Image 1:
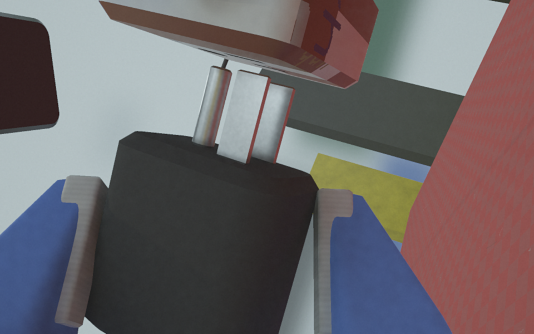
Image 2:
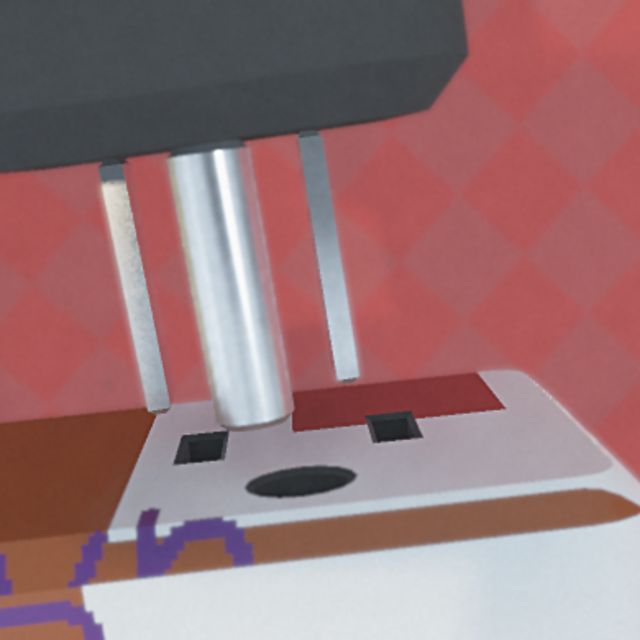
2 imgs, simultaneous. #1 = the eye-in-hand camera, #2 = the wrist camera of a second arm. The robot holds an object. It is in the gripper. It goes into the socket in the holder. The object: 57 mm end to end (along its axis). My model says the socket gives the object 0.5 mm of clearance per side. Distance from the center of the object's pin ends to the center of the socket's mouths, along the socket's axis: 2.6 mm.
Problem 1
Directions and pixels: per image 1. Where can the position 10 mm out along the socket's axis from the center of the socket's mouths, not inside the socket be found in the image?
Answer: (225, 105)
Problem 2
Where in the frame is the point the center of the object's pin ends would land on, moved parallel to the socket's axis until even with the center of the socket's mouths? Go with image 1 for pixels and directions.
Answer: (249, 60)
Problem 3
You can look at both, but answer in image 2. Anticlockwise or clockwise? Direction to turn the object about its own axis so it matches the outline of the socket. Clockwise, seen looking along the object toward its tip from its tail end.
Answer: clockwise
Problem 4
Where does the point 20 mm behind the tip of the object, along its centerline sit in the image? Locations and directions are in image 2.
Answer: (198, 86)
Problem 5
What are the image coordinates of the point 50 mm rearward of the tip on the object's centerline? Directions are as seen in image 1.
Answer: (187, 304)
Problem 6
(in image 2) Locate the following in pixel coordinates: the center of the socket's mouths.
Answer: (299, 455)
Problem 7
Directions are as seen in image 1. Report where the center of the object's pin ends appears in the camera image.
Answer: (246, 73)
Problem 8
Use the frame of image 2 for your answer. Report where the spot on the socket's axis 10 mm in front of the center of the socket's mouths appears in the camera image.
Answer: (280, 296)
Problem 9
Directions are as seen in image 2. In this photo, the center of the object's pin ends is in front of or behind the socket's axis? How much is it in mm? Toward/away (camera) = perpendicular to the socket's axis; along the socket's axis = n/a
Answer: behind, 4 mm
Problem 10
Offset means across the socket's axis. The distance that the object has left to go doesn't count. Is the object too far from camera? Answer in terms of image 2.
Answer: Yes
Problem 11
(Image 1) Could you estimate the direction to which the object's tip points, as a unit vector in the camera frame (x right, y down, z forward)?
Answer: [0.26, -0.96, -0.12]
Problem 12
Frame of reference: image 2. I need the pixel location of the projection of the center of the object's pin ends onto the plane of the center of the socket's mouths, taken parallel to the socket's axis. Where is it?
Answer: (260, 443)
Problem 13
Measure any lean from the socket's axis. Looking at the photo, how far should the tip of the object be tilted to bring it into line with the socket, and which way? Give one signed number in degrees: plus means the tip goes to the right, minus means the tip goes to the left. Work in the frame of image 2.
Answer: -3°
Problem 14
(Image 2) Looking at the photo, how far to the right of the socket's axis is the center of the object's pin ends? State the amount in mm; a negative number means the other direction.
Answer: -2
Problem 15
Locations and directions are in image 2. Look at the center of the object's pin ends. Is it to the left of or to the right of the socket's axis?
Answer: left
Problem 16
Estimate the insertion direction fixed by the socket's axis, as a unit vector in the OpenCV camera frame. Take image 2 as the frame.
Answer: [0.08, 0.95, 0.29]
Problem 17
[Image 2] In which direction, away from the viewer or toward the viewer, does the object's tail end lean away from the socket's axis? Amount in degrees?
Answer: away, 1 degree
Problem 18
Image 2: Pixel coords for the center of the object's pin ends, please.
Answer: (255, 405)
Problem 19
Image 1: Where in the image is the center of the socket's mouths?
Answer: (236, 58)
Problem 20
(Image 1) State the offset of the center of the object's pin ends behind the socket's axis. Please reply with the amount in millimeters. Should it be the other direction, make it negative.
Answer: -4
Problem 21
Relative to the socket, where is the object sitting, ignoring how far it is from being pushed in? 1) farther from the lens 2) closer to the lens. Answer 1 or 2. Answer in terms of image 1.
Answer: 2
